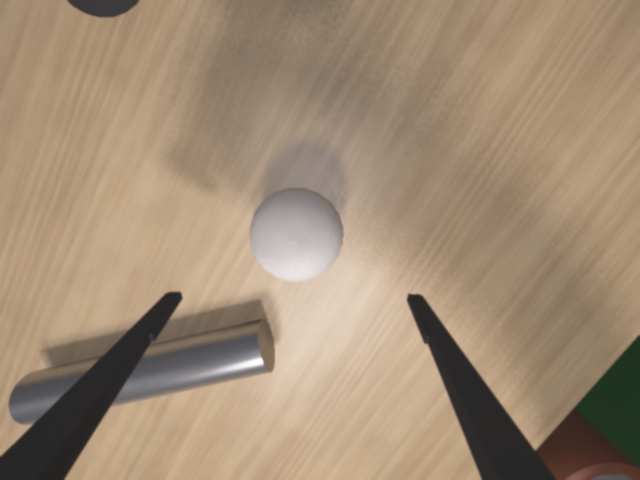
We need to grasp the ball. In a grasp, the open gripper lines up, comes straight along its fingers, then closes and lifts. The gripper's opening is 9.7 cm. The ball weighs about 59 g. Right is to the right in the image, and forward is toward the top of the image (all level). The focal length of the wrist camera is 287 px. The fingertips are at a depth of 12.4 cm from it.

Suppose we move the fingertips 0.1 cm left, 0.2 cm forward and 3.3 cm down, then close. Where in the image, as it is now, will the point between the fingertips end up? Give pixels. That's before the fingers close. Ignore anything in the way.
(297, 266)

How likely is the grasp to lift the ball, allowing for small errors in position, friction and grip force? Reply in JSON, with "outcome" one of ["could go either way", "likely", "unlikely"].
{"outcome": "unlikely"}

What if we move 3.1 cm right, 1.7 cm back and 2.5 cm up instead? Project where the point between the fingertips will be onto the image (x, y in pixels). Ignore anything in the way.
(377, 369)

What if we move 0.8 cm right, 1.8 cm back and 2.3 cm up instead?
(311, 367)

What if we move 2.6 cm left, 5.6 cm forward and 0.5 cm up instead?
(222, 161)

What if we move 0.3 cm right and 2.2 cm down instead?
(304, 278)
